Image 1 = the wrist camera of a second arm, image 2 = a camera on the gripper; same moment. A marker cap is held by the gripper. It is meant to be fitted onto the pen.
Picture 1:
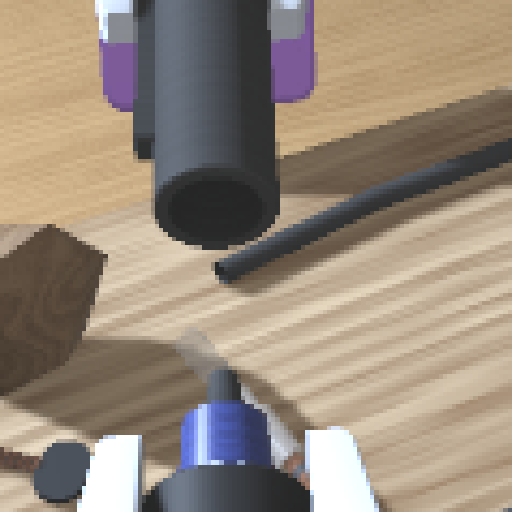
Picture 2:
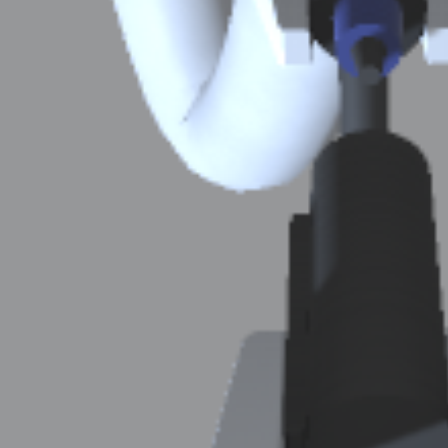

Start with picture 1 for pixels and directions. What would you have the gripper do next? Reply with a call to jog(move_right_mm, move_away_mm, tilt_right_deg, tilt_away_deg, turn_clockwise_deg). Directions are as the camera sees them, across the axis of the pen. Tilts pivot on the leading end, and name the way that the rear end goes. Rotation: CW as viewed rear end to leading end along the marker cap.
jog(0.3, -0.1, 0, 0, 0)
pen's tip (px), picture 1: (223, 376)
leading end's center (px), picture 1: (216, 210)
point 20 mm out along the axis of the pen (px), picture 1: (219, 240)
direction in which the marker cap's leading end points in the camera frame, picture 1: [0.03, 0.82, -0.57]
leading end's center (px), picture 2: (370, 177)
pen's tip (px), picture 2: (369, 76)
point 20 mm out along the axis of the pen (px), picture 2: (372, 156)
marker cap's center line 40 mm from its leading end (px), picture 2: (378, 392)
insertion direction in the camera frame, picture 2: [-0.04, -0.63, 0.78]
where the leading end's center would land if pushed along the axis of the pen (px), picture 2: (367, 75)
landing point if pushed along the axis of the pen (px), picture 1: (221, 376)
